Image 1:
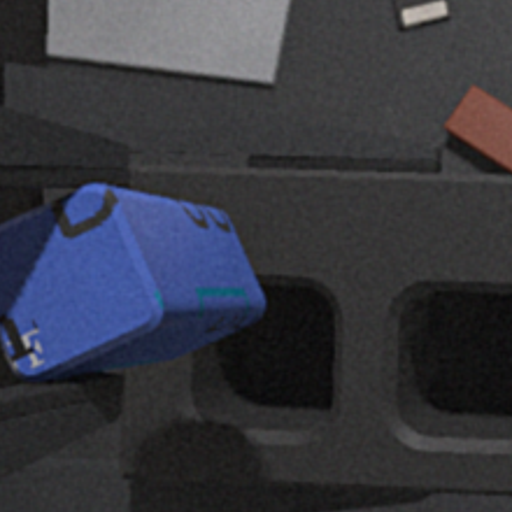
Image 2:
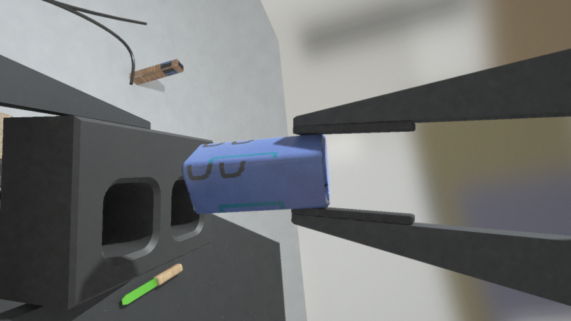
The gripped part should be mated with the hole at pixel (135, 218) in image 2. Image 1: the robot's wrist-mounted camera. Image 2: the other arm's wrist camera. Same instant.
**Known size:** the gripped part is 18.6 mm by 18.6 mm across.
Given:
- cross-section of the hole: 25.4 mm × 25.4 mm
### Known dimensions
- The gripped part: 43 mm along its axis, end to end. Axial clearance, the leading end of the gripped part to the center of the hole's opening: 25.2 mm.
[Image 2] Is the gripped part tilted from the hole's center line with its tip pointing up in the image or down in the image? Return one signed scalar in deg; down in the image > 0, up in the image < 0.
+5.7
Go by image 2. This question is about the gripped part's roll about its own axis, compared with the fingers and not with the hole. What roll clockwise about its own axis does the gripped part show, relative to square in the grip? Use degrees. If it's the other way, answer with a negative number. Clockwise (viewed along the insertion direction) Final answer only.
-26.8
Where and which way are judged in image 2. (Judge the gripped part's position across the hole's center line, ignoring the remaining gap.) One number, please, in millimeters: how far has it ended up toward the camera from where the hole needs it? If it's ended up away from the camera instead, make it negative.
+3 mm
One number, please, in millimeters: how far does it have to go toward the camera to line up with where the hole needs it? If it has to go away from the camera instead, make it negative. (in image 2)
-3 mm
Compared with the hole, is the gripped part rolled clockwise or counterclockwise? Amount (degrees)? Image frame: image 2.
Counterclockwise, 27.0°
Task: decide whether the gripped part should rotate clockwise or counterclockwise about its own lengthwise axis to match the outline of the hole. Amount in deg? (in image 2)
Clockwise, 27.0°
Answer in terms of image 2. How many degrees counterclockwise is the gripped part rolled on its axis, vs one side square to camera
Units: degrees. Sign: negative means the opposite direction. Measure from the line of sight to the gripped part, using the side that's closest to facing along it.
+26.8
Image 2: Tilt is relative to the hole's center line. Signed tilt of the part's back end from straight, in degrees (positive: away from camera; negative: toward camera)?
+3.7°
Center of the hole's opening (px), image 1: [258, 358]
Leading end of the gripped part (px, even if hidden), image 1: [191, 284]
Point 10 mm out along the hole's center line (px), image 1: [236, 367]
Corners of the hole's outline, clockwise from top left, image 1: [189, 282], [333, 288], [329, 435], [185, 429]
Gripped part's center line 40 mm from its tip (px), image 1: [73, 282]
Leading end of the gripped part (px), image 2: [197, 178]
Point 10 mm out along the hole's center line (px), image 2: [159, 220]
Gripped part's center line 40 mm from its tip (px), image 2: [317, 169]
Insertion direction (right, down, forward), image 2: [-0.97, -0.01, 0.25]
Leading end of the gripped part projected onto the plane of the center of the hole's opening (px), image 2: [133, 176]
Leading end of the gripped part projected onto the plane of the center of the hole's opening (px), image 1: [253, 272]
